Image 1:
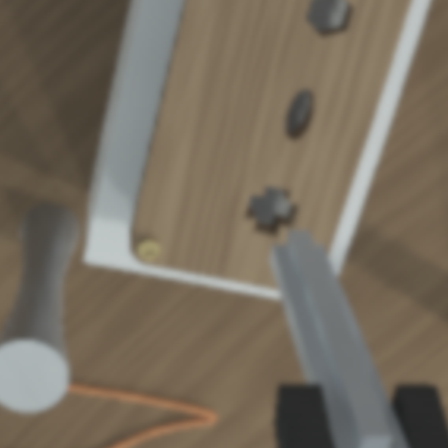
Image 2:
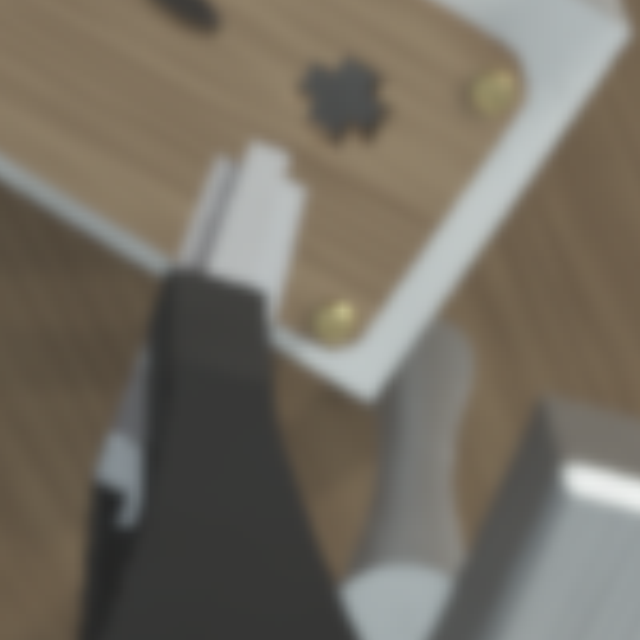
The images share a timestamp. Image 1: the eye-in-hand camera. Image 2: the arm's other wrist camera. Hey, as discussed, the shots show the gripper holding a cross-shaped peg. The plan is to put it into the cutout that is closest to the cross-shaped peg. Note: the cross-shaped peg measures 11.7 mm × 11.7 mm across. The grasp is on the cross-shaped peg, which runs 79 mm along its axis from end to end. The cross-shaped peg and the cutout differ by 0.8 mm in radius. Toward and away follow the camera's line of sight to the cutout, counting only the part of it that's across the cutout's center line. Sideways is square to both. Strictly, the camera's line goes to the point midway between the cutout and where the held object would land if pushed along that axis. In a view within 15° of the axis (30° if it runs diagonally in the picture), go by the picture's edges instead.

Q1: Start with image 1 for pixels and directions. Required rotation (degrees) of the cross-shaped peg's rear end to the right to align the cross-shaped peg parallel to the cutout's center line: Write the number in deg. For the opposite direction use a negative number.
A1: 0

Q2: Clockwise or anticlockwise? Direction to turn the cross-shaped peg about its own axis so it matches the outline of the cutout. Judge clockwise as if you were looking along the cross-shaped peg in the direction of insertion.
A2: clockwise

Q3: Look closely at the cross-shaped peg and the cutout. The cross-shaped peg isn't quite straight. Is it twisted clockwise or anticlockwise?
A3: anticlockwise

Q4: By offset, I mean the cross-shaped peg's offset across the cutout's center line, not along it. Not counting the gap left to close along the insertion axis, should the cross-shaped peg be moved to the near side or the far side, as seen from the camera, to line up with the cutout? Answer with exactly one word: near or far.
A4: far

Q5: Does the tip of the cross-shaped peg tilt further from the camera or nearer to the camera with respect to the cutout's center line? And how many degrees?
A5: 0°
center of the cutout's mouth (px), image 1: (271, 211)
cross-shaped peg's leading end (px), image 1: (295, 253)
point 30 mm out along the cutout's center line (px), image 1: (287, 258)
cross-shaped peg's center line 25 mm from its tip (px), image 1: (315, 305)
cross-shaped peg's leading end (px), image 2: (256, 188)
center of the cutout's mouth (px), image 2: (339, 104)
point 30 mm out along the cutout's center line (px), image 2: (325, 168)
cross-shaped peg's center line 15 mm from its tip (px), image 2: (243, 229)
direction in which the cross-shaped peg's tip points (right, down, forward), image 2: [0.14, -0.33, 0.93]
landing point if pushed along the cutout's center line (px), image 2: (287, 91)
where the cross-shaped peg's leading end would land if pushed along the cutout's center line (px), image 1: (269, 183)

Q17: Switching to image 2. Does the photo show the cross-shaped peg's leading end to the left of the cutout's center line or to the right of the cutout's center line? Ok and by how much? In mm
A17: 8 mm left
